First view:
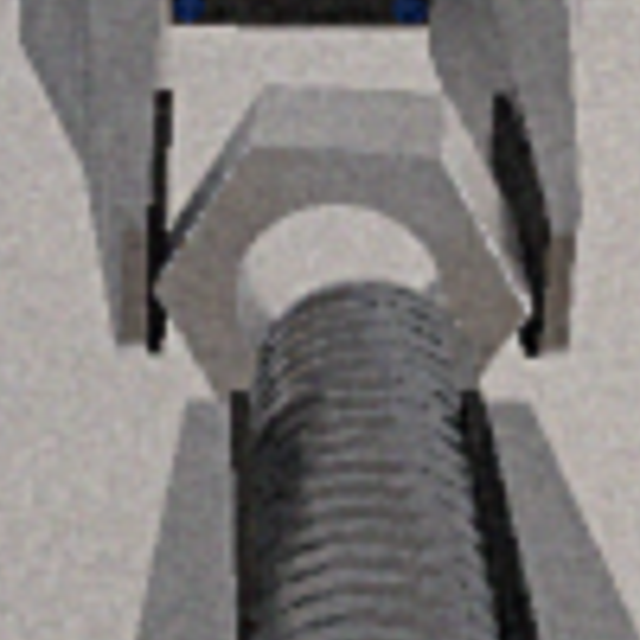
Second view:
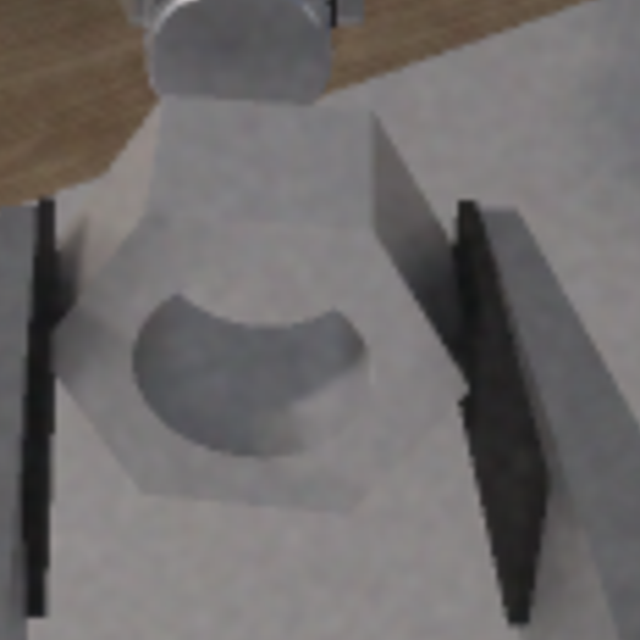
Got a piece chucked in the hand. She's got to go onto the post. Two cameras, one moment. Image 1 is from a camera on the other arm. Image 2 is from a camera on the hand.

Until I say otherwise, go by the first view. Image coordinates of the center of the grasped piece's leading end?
(339, 301)

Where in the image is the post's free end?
(365, 374)

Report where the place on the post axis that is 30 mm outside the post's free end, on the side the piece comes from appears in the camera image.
(362, 232)

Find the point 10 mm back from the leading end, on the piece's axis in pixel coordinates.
(345, 259)

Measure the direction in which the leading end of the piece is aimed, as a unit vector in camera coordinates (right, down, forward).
[-0.12, 0.33, -0.94]

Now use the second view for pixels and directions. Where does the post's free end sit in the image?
(238, 62)

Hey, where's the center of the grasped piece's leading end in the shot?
(260, 242)

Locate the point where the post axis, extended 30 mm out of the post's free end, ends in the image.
(238, 250)

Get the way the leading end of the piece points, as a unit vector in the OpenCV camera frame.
[0.14, -0.50, 0.85]

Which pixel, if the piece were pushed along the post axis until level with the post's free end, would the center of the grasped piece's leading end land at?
(258, 99)

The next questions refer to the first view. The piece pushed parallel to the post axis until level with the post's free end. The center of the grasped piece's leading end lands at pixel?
(338, 418)

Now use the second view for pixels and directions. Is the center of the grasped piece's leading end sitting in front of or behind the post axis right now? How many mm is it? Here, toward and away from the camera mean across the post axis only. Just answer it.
4.5 mm behind

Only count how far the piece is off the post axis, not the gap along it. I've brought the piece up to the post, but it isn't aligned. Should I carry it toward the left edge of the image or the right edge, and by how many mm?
The left edge, 2.0 mm

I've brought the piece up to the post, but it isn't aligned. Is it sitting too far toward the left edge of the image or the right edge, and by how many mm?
The right edge, 2.0 mm

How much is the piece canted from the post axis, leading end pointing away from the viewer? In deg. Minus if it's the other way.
-0.4

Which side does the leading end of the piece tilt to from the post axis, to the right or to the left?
right

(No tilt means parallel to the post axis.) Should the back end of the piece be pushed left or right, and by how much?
Right, 3.4°
